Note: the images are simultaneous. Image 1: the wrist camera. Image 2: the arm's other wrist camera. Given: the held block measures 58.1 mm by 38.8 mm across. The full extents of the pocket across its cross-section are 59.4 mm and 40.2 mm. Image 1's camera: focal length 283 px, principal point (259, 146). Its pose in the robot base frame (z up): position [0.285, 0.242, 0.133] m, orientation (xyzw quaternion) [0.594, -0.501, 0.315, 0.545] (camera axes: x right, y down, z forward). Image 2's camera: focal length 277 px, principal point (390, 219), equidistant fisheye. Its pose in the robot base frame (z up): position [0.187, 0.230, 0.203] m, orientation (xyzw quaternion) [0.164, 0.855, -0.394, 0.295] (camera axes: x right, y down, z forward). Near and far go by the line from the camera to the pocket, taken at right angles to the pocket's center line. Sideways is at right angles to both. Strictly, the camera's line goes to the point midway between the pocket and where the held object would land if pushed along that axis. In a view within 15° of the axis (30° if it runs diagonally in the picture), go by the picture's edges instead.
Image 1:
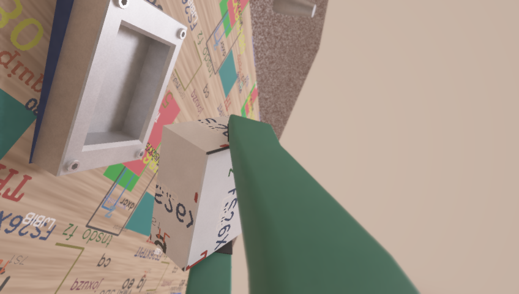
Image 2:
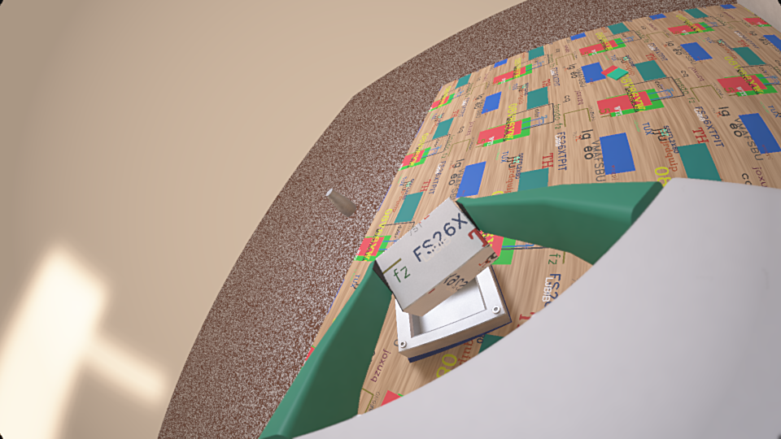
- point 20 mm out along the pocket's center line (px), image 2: (431, 289)
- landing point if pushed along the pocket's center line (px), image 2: (471, 298)
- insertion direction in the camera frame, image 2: [0.55, 0.63, 0.55]
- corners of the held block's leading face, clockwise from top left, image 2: (397, 270), (462, 216), (497, 258), (422, 315)
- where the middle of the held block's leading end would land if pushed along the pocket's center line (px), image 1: (110, 132)
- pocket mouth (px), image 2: (443, 301)
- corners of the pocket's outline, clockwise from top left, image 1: (123, 25), (173, 47), (141, 141), (86, 147)
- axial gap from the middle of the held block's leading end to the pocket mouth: 48.9 mm
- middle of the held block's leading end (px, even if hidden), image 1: (189, 174)
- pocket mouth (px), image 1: (133, 92)
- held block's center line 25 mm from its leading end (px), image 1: (227, 201)
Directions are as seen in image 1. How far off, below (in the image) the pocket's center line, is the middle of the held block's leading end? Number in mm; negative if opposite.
23.8
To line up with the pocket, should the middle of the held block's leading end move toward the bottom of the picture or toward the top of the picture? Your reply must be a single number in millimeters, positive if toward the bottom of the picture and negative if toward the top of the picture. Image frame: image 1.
-23.8
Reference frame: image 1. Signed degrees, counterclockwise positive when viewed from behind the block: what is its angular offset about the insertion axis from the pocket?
+14
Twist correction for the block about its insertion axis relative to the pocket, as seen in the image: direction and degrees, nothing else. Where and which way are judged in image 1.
clockwise 14°
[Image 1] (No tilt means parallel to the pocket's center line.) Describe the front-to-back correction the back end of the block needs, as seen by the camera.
Leaning away from the camera
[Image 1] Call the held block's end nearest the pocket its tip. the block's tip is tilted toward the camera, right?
no
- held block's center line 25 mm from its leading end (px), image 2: (427, 252)
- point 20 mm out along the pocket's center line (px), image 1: (165, 108)
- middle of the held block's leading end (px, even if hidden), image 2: (444, 265)
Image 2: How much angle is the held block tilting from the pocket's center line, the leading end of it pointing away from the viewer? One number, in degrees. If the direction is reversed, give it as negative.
15
